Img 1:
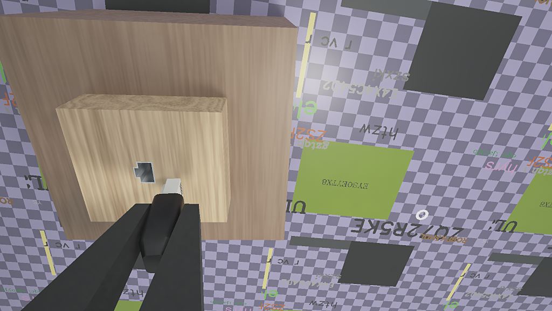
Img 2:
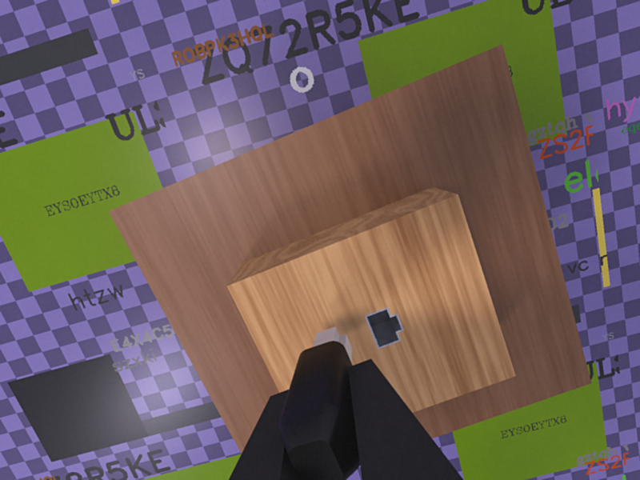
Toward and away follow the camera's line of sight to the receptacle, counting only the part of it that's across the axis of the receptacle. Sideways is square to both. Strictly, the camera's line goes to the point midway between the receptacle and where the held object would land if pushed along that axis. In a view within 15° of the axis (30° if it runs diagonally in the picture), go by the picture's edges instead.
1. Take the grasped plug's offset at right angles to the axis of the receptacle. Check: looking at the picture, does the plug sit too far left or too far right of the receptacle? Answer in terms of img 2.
Too far left
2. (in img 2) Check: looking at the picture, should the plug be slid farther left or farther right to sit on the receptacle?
Farther right
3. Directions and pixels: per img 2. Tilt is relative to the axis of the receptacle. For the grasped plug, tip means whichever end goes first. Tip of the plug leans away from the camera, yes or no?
Yes
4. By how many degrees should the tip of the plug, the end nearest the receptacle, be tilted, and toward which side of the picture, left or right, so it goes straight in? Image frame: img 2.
5.7° to the left
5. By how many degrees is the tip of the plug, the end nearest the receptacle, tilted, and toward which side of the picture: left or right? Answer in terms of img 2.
5.7° to the right
